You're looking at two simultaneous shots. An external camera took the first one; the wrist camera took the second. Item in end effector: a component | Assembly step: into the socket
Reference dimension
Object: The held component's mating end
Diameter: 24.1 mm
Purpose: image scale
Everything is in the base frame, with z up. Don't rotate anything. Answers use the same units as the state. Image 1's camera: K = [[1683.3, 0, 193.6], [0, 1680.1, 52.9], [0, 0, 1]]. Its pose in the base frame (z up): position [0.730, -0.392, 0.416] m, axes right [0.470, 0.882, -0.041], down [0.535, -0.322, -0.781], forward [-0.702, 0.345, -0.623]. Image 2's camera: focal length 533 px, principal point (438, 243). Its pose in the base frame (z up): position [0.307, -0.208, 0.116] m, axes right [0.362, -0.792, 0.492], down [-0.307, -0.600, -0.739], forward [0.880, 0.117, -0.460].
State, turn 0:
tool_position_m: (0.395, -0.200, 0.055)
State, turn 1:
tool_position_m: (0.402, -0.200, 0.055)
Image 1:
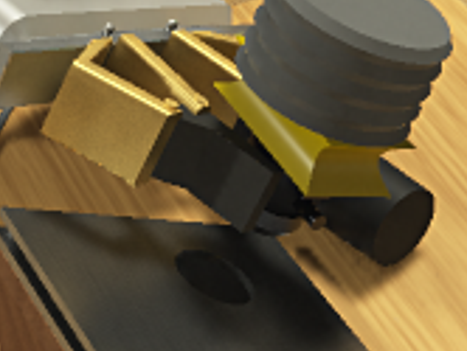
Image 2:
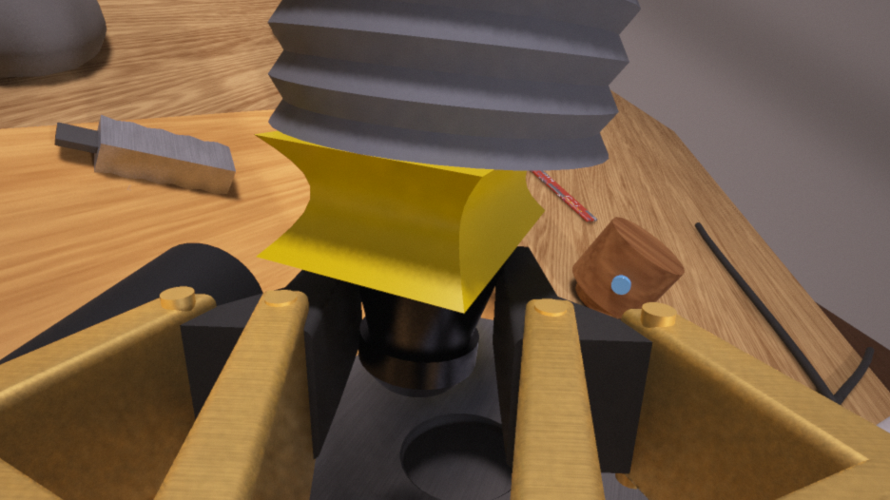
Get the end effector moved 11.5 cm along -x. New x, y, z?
(0.287, -0.200, 0.055)
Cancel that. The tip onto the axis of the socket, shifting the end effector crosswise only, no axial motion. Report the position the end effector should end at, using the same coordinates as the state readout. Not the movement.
(0.406, -0.209, 0.060)
